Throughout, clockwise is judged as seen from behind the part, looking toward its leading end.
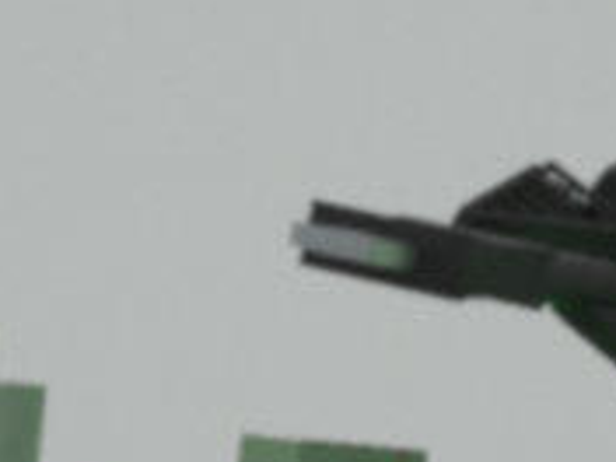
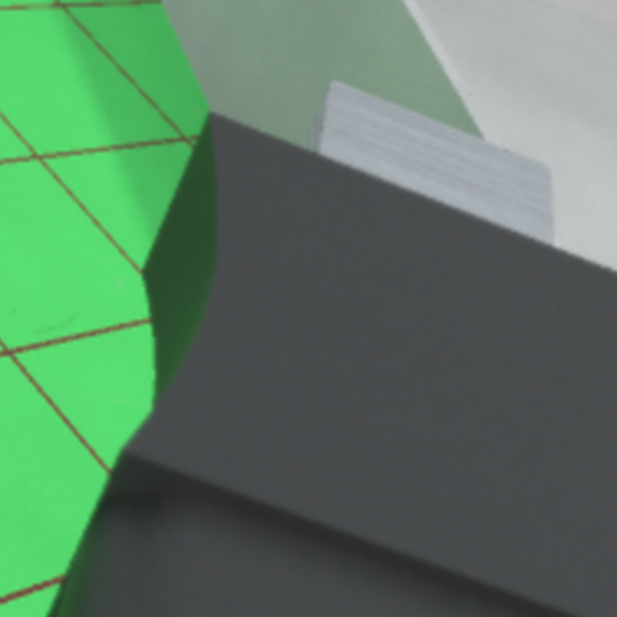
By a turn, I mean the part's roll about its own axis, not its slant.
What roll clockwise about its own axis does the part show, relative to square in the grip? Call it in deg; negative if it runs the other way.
+24.4
